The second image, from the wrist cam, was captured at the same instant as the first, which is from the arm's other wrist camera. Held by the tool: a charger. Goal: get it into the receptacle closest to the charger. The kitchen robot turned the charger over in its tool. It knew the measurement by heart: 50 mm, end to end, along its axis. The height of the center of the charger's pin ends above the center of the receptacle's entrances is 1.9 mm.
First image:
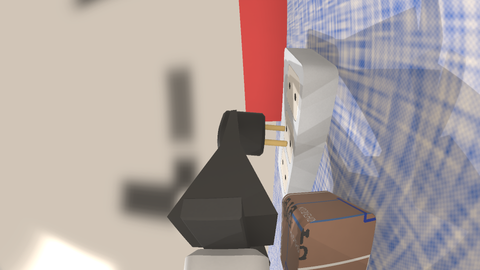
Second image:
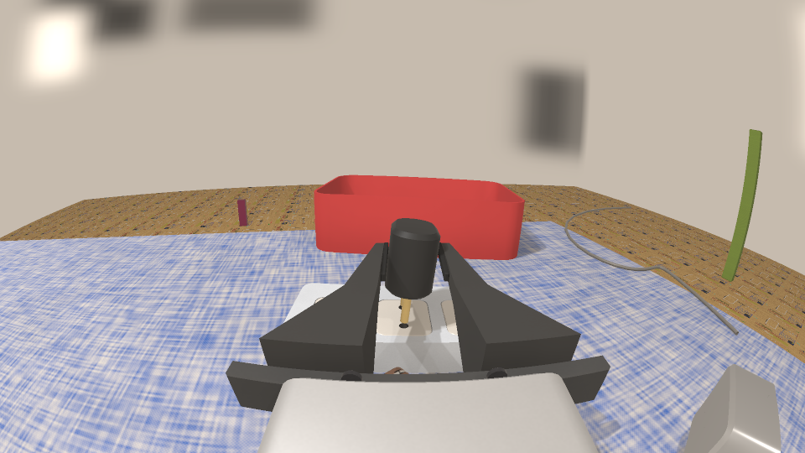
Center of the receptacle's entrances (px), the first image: x=288, y=136
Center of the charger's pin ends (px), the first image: x=285, y=135
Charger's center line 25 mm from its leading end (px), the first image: x=253, y=133
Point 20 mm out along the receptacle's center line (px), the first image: x=262, y=136
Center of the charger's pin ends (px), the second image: x=403, y=313
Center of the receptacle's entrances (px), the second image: x=403, y=316
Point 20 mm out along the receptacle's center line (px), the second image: x=404, y=284
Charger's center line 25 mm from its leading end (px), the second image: x=409, y=271
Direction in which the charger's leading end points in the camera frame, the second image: [-0.12, 0.97, 0.23]
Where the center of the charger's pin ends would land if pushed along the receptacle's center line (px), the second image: x=403, y=316
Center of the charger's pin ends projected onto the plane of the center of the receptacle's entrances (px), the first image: x=288, y=135

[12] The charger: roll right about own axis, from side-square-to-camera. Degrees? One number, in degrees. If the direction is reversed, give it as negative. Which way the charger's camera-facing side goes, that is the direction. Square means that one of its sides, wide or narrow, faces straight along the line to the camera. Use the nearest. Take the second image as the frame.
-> 4

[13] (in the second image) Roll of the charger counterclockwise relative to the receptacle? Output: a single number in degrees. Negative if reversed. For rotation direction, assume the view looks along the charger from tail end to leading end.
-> -1

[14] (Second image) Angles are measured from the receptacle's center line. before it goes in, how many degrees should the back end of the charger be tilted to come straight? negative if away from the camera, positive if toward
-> +4°

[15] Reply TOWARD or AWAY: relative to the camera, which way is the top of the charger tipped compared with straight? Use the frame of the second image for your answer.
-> AWAY

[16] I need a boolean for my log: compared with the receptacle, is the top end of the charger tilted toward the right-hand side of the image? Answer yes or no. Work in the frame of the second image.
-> yes

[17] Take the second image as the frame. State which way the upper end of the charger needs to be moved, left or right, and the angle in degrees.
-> Left, 5 degrees
